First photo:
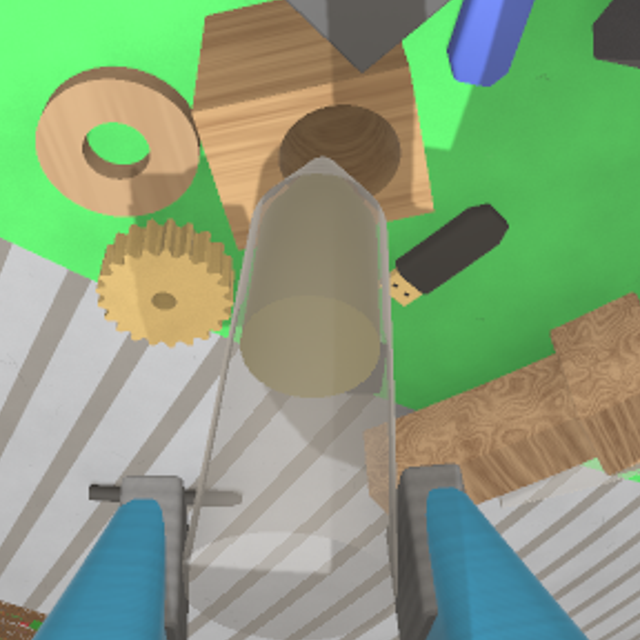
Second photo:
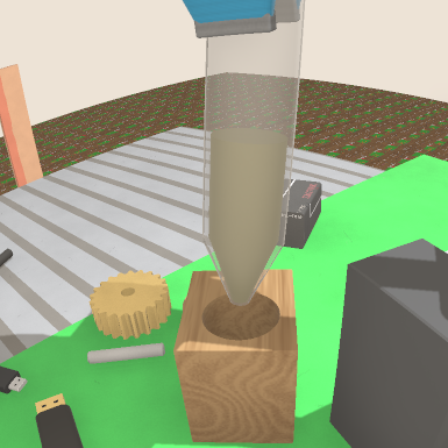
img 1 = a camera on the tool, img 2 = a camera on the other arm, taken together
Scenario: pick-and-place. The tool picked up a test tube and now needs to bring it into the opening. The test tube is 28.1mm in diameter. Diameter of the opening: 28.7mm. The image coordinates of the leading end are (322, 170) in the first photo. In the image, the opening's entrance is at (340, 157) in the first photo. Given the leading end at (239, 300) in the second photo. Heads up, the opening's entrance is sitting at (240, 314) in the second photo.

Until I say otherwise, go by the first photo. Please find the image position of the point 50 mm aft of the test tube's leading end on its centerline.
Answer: (313, 308)

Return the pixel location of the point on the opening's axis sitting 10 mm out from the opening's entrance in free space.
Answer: (343, 182)

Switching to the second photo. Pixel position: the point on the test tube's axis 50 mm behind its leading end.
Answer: (247, 168)

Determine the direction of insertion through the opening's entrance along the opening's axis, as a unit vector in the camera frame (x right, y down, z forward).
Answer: [0.07, 0.79, 0.61]

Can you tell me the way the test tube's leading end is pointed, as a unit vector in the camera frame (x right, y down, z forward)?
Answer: [-0.04, 0.82, 0.57]

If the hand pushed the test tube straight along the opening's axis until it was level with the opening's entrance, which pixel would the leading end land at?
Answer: (240, 307)

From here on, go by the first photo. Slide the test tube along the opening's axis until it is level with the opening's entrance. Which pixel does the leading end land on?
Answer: (321, 162)

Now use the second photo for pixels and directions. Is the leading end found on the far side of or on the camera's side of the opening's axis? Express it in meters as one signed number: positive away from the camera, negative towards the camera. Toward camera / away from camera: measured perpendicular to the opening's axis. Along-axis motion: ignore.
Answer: 0.0044

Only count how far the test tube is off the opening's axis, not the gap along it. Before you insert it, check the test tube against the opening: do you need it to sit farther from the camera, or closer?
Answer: Closer

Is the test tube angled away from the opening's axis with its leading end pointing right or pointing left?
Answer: Left

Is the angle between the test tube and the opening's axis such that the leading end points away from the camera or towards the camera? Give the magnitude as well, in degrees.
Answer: Towards, 3°

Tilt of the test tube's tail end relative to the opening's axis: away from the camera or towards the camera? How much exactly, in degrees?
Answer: Away, 3°

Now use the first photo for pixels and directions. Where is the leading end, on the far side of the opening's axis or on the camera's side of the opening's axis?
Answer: Far side

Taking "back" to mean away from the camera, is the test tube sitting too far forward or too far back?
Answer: too far back

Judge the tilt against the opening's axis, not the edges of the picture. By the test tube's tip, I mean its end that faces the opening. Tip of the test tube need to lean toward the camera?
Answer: Yes

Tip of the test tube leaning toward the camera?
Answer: No

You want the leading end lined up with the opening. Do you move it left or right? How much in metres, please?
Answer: Right, 0.0043 m

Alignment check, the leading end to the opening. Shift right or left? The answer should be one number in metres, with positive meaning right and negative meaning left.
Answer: 0.0043
